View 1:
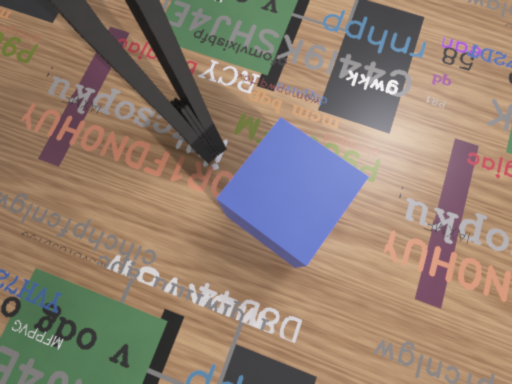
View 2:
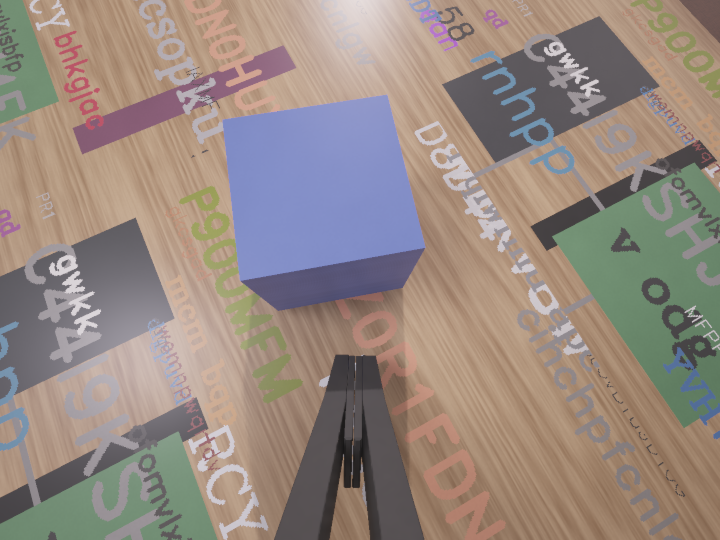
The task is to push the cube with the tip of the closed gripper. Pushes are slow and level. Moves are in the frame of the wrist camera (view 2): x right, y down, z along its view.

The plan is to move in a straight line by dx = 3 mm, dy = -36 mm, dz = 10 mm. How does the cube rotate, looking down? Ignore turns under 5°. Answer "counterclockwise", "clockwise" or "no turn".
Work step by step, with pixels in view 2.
The push goes from [355, 377] to [363, 273].
In view 2, it goes mostly up.
The center of mass is at [325, 216]. Projected to the push's height, it's at [328, 232].
The push's line passes right of the center of mass.
Pushing up, right of the center of mass, turns it counterclockwise.
Answer: counterclockwise

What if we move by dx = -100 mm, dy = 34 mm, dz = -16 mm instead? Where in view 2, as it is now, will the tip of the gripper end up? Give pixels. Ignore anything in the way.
[31, 503]
